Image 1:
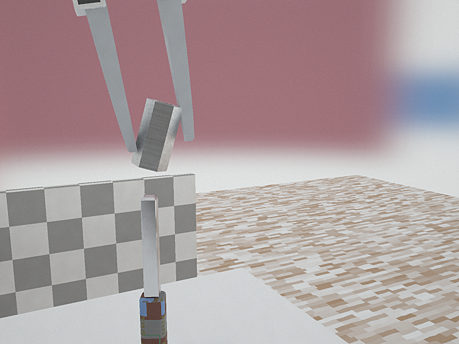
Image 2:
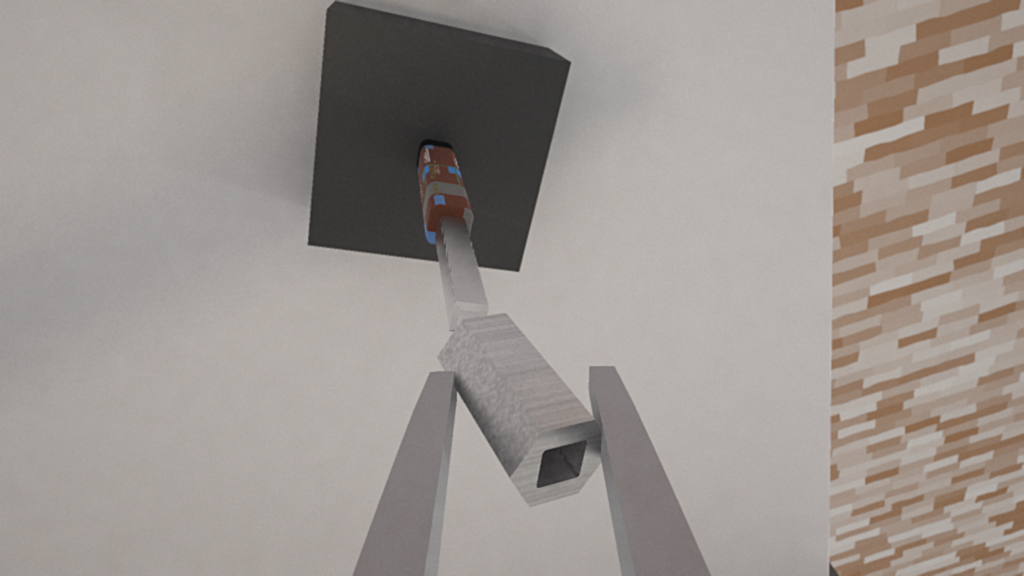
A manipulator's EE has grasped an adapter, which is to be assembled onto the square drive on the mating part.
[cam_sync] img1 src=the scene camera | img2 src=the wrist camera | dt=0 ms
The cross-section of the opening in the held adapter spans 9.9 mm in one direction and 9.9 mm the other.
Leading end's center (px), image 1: [148, 166]
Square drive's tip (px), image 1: [149, 196]
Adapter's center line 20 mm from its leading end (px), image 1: [156, 135]
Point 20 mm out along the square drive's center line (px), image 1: [147, 164]
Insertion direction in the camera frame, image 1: [0.00, 0.98, 0.18]
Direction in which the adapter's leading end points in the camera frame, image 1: [-0.27, 0.95, 0.16]
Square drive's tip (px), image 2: [469, 321]
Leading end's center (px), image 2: [480, 349]
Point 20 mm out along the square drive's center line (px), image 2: [478, 363]
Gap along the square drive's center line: 18 mm
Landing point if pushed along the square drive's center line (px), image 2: [471, 312]
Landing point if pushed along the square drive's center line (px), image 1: [149, 195]
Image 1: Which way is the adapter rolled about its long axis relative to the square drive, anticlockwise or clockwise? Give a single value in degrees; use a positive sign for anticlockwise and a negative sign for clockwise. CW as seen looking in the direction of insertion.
6.1
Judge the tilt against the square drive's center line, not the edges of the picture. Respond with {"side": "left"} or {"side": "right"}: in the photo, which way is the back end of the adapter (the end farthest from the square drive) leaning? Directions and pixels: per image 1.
{"side": "right"}
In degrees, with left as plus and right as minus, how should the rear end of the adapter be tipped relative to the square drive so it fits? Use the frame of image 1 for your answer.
+15.8°
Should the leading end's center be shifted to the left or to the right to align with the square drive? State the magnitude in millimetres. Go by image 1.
1 mm left
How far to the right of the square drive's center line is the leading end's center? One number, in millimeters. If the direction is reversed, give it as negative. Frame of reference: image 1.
1
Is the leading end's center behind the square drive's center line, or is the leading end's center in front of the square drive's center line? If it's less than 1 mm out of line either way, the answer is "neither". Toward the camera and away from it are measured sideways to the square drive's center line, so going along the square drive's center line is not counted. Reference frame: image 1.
Behind
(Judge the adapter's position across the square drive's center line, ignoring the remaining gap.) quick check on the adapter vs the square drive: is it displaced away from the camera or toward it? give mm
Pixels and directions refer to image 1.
away from the camera, 3 mm
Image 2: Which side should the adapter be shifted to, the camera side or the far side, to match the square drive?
The far side, 3 mm.
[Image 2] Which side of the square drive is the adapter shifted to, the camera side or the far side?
The camera side, 3 mm.
